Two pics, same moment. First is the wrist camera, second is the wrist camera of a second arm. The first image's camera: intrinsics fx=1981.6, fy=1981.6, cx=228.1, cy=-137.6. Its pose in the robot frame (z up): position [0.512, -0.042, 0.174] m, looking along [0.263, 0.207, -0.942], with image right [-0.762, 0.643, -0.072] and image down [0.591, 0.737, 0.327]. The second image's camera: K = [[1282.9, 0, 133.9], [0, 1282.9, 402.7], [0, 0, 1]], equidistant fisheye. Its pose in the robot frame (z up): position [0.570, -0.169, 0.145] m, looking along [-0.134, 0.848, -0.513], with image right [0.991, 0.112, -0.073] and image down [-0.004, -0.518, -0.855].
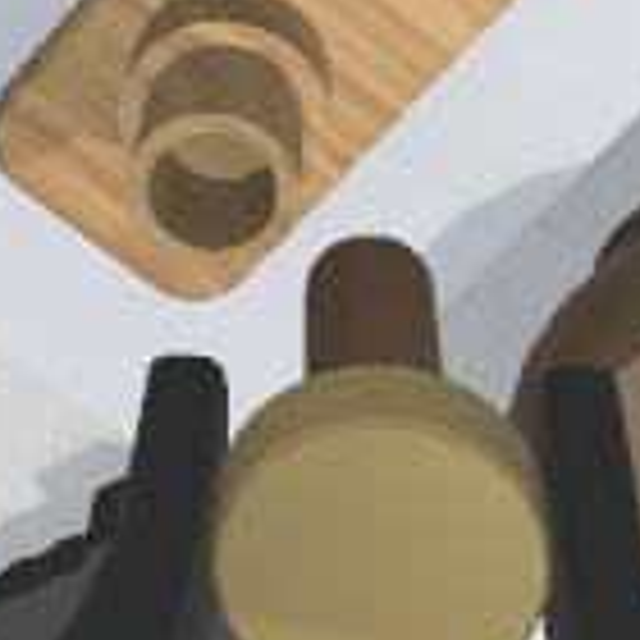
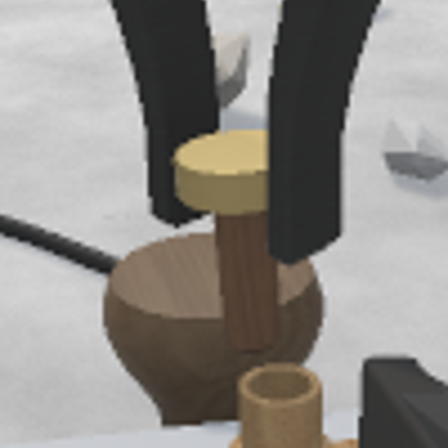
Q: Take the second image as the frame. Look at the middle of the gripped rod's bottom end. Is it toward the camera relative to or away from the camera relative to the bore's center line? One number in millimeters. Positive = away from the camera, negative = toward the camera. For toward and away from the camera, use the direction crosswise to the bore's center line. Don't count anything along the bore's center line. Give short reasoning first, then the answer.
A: The second image: tip at (253, 343), bore at (280, 384)
The first image: tip at (369, 282), bore at (211, 192)
Let g be the gap along the axis, d the offset away from the second image's camera, and s the offset to the right in the second image
s ≈ -4.1 mm
In the second image it looks 6.9 mm out along the axis: 0.86 g + 0.51 d + 0.01 s = 6.9
In the first image it looks 12.9 mm across the axis (right is positive): 0.77 d - 0.63 s = 12.9
Solving: g = 0.1 mm, d = 13.4 mm
So: 13.4

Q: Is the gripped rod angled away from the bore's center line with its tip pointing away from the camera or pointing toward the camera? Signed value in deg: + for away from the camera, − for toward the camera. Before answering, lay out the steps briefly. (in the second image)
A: Tip at (253, 343)
30 mm back along its center line: (240, 176)
If it were straight, that would be at (248, 175)
The difference has a component of 0.6 px toward the camera
At about 2.28 px/mm, that's 0.6 / 2.28 = 0.3 mm
Its tail end leans asin(0.3 / 30) = 1° that way, so its tip points away from the camera
So: 1

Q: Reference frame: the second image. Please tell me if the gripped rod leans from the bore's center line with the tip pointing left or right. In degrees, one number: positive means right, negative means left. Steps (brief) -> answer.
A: Tip at (253, 343)
30 mm back along its center line: (240, 176)
If it were straight, that would be at (248, 175)
The difference has a component of 7.7 px left
At about 6.38 px/mm, that's 7.7 / 6.38 = 1.2 mm
Its tail end leans asin(1.2 / 30) = 2° that way, so its tip points right
So: 2

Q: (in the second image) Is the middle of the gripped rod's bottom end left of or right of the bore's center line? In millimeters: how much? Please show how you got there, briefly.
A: Tip at (253, 343), bore at (280, 384)
Gap along the axis ≈ 0.3 mm
Pushed straight in, it lands at (253, 345)
Its miss has a component of 25.3 px left
Scale that way ≈ 6.14 px/mm
Offset = 25.3 / 6.14 = 4.1 mm
So: Left, 4.1 mm
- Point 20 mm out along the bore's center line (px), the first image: (187, 339)
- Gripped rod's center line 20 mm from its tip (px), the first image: (375, 433)
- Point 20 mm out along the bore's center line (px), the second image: (277, 270)
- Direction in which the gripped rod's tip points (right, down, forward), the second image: [0.11, 0.85, 0.52]
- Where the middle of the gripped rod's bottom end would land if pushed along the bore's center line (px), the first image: (369, 280)
